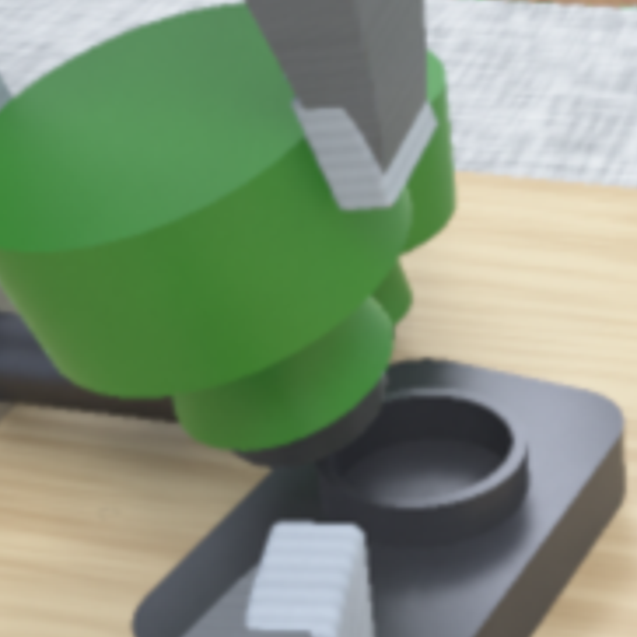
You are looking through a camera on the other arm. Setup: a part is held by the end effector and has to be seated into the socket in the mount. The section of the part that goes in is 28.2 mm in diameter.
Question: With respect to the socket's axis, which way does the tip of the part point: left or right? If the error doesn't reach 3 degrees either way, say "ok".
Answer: Right
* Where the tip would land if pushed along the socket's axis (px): [311, 432]
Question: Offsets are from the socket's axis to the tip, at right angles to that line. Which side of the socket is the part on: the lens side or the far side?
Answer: the far side
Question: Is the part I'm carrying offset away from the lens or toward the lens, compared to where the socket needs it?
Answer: It's offset away from the lens.
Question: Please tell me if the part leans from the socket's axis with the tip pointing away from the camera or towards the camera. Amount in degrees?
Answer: 6.0 degrees away
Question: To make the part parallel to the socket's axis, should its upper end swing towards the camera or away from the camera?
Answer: Away
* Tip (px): [307, 409]
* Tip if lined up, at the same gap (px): [419, 421]
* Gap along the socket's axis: 4.4 mm
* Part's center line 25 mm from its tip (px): [241, 289]
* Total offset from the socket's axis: 19.0 mm
